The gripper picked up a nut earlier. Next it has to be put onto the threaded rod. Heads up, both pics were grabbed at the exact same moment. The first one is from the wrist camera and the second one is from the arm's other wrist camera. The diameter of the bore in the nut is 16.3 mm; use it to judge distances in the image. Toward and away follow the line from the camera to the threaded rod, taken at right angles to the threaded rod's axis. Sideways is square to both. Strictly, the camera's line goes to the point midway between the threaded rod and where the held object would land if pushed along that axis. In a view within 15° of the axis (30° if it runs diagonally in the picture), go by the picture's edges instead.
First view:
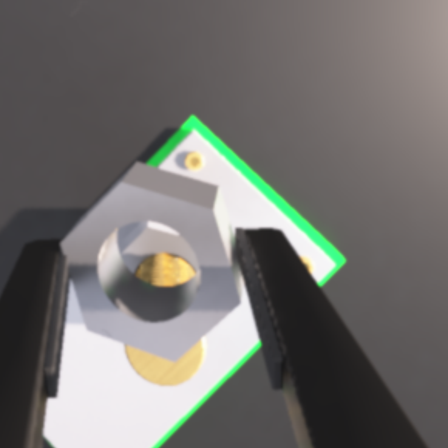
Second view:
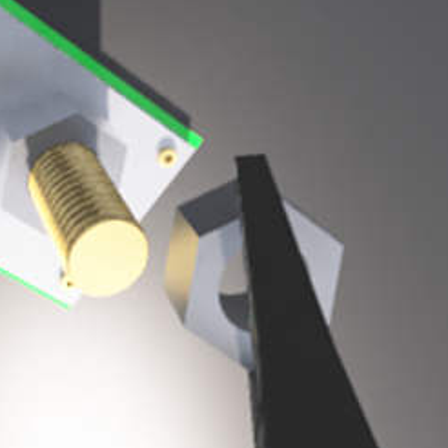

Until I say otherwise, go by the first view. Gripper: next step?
Tilt the nut's back end 7.7° right and 5.3° towards the camera, pivoting on its leading end. Move the nut 1.2 mm right and 21.7 mm away from the camera. Then push it straight on.
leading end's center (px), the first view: (161, 241)
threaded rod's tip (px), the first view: (164, 346)
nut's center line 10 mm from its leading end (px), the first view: (151, 263)
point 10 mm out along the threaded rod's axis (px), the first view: (164, 371)
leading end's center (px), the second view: (236, 250)
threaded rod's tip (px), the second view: (108, 258)
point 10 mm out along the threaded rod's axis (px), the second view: (126, 290)
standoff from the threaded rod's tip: 7.3 mm
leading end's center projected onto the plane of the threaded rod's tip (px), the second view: (219, 229)
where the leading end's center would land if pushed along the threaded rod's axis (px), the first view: (161, 230)
